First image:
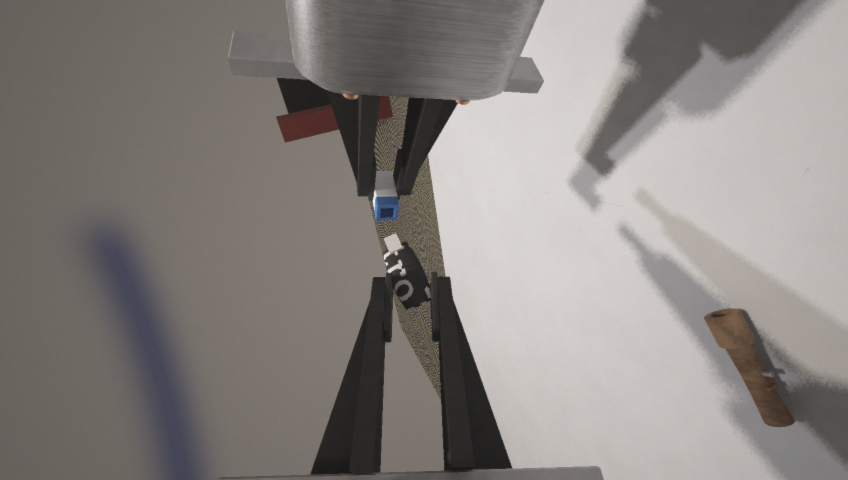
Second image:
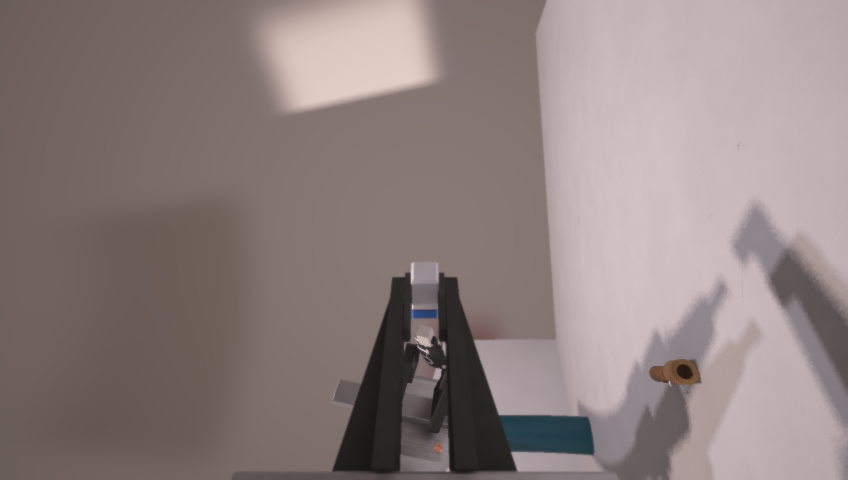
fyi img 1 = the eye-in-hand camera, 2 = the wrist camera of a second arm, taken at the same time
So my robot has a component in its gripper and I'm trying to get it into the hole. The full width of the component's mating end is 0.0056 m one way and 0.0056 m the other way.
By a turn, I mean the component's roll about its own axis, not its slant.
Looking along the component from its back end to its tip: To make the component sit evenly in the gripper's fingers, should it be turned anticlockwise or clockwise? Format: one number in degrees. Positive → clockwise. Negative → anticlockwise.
13
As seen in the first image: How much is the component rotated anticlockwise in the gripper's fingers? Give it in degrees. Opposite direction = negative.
13
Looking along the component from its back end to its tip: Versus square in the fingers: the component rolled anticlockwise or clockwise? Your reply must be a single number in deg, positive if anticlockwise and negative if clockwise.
13
